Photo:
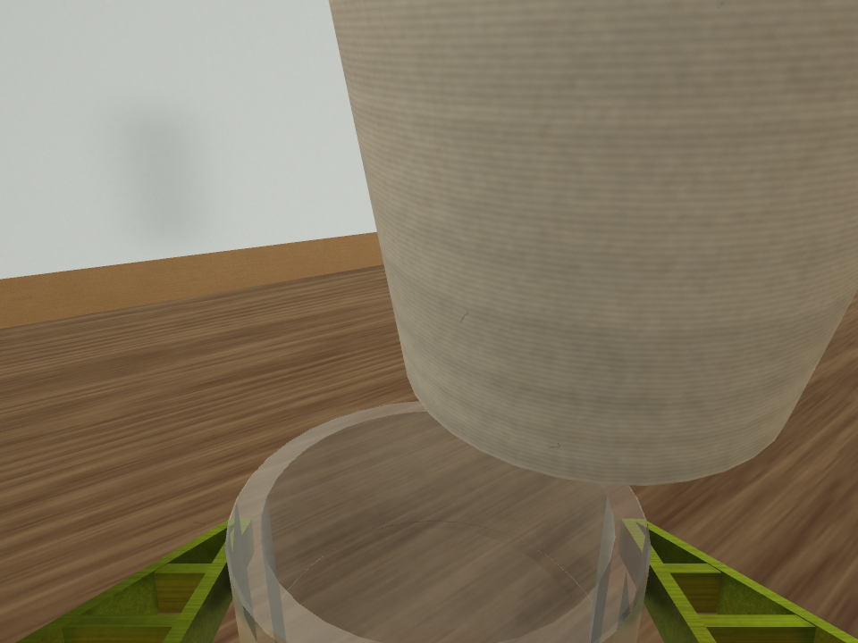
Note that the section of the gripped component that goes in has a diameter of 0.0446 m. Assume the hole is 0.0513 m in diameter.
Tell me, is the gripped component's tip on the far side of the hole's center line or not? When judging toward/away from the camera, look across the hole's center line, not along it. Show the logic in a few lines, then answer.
Tip at (583, 351), hole at (437, 496)
Gap along the axis ≈ 26.1 mm
Pushed straight in, it lands at (565, 521)
Its miss has a component of 12.2 px to the near side
Scale that way ≈ 4.5 px/mm
Offset = 12.2 / 4.5 = 2.7 mm
=> no

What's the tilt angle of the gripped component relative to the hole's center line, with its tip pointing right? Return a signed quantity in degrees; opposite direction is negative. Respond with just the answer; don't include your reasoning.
+1

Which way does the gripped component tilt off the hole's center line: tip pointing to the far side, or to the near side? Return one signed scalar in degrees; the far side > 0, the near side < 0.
+9

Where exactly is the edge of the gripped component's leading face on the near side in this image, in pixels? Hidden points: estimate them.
(606, 484)

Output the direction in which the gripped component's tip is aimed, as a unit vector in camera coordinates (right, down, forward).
[0.04, 0.87, 0.49]
